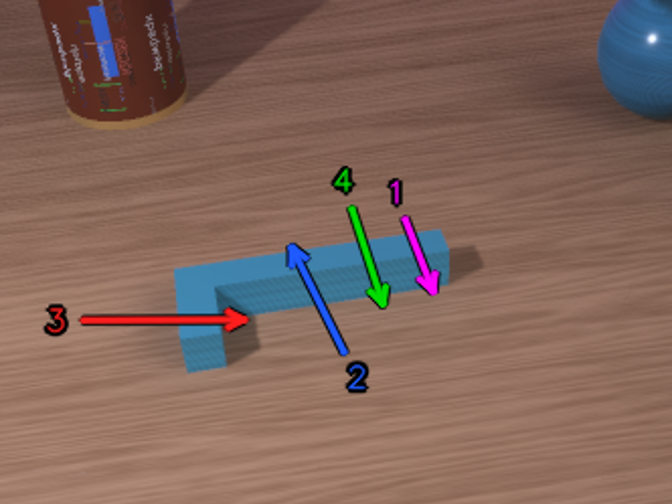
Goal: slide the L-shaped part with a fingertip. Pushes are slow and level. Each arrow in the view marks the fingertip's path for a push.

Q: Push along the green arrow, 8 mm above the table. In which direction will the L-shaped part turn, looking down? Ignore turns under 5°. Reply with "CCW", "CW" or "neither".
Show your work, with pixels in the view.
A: The push goes from (351, 208) to (383, 304).
In the view, it goes mostly down.
The center of mass is at (290, 287).
The push's line passes right of the center of mass.
Pushing down, right of the center of mass, turns it clockwise.
Answer: CW
